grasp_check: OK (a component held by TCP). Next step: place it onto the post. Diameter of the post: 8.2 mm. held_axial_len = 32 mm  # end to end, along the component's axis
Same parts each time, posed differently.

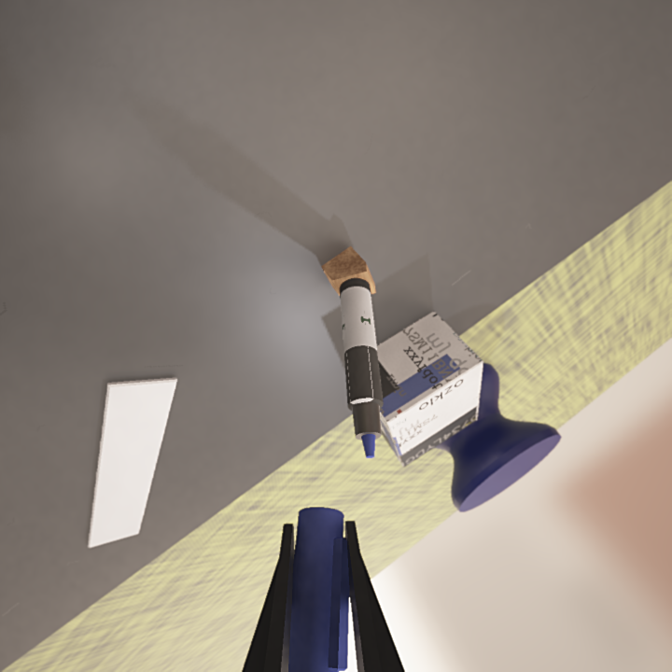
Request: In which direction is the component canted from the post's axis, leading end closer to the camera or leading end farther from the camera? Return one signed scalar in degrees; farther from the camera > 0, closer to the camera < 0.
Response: 5
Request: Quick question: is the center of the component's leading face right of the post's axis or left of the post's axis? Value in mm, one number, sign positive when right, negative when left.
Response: -13.8
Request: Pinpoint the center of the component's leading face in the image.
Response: [321, 512]
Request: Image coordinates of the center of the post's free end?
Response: [370, 457]
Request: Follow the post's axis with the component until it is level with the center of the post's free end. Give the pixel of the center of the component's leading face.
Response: [320, 459]

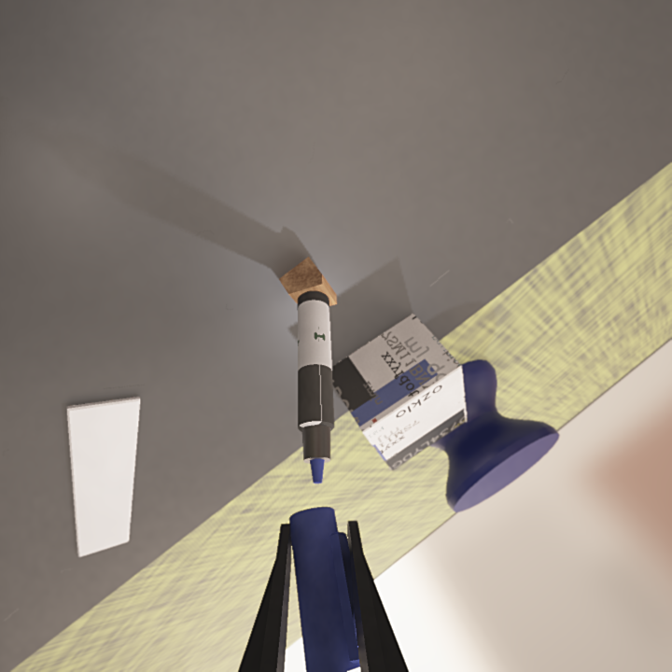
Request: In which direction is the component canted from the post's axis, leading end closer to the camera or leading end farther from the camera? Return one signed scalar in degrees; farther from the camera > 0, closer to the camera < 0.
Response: 5
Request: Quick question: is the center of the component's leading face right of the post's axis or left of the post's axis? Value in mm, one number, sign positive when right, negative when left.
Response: -1.7
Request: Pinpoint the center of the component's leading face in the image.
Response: [311, 513]
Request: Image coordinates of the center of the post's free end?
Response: [317, 482]
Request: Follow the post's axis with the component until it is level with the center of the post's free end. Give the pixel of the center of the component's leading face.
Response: [311, 483]

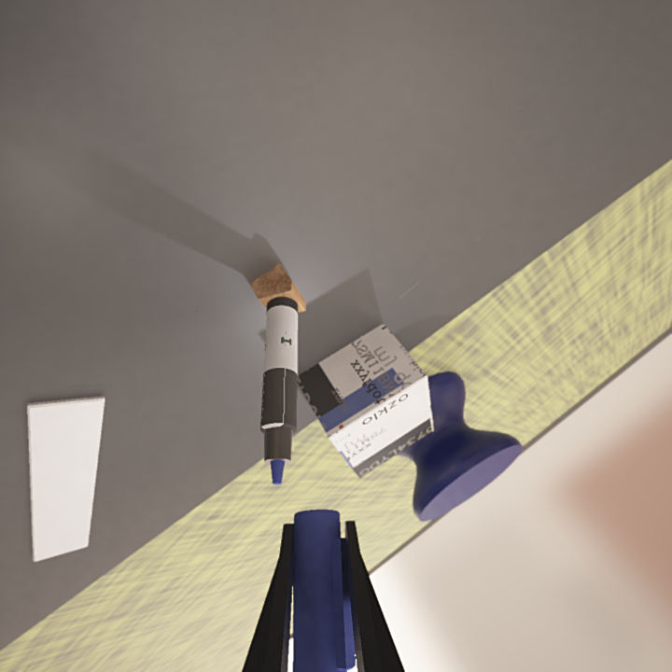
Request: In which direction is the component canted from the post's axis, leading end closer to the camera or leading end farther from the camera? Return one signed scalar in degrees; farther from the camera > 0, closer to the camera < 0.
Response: 0
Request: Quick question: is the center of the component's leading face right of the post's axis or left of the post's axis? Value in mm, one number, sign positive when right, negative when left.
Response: 10.5
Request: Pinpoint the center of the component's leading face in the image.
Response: [316, 513]
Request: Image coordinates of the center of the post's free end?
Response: [276, 483]
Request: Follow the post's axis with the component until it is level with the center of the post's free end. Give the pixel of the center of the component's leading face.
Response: [316, 479]

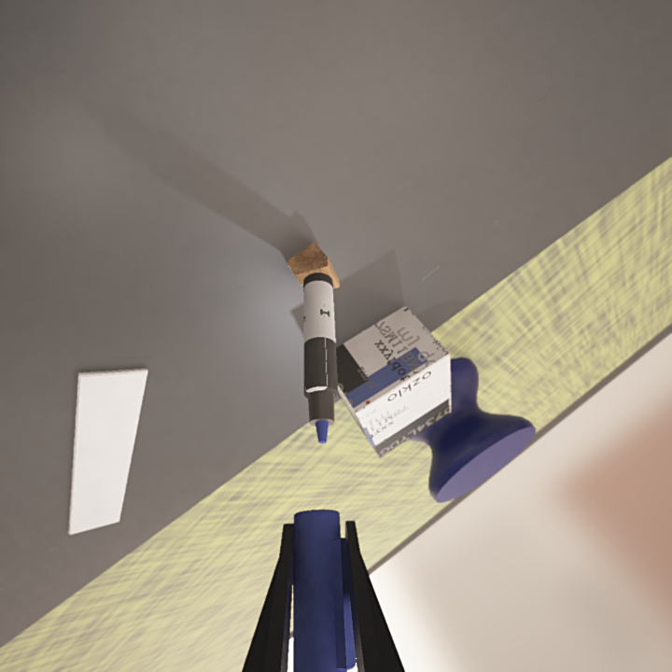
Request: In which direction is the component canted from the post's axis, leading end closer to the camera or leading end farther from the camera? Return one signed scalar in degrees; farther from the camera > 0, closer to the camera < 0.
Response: 0
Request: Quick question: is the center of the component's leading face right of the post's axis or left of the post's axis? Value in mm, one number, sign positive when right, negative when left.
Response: -2.0
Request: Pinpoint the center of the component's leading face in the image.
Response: [316, 513]
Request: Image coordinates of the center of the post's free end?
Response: [322, 442]
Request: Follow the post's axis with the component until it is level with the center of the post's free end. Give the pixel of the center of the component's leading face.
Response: [315, 438]

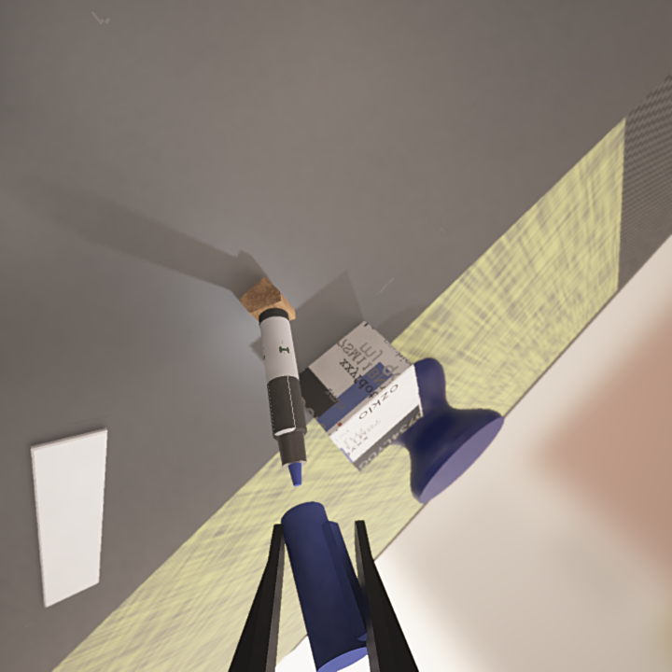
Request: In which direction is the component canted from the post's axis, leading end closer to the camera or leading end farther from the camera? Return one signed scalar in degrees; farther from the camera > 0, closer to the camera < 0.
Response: 18
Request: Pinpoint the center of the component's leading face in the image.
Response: [302, 514]
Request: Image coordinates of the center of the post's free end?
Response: [297, 485]
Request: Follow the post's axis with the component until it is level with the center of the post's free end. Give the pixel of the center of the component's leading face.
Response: [297, 478]

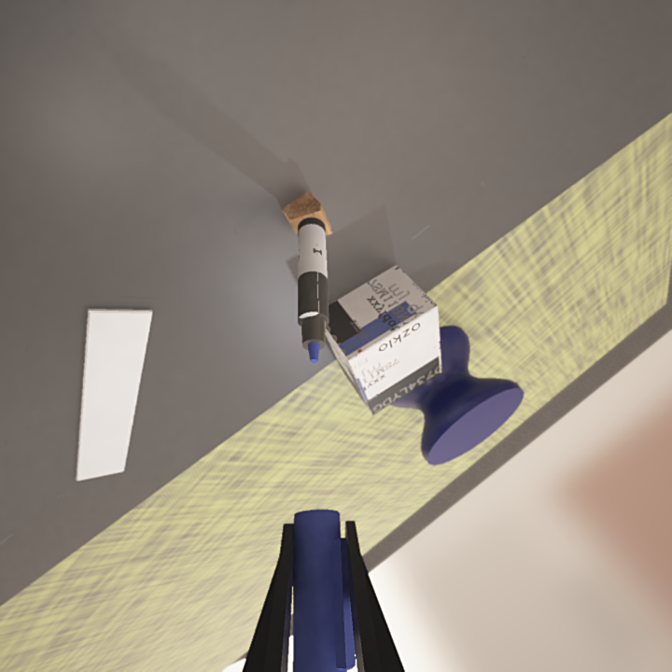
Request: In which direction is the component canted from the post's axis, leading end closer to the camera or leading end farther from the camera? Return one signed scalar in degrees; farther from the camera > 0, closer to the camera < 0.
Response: 0
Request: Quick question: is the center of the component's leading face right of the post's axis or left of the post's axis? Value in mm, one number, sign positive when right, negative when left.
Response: 0.0
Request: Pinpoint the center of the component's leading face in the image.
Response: [316, 513]
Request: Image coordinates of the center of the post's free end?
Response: [314, 361]
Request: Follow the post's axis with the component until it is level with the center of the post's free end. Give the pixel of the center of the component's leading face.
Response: [314, 361]
